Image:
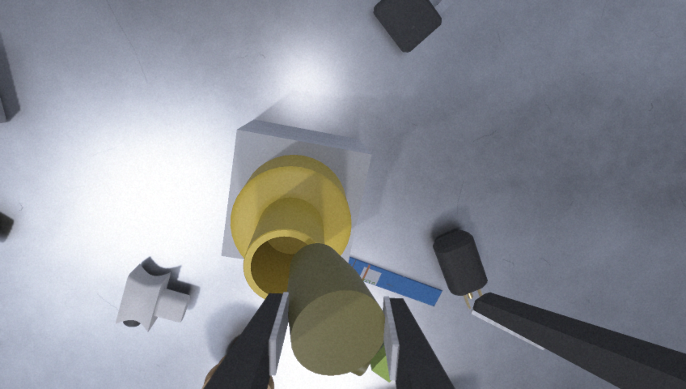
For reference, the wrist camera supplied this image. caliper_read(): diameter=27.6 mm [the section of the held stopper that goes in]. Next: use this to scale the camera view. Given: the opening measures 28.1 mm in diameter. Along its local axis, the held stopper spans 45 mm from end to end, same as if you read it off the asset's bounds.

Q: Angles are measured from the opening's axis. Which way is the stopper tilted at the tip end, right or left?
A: Left
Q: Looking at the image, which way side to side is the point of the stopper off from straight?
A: Left
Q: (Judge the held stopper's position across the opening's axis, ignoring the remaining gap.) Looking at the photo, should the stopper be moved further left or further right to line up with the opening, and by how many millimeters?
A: Further left, 12.4 mm
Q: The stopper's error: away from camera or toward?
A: Toward the camera.
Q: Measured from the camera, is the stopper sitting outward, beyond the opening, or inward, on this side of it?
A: Inward
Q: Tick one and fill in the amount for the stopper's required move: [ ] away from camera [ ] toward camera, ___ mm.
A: Away from camera, 3.4 mm
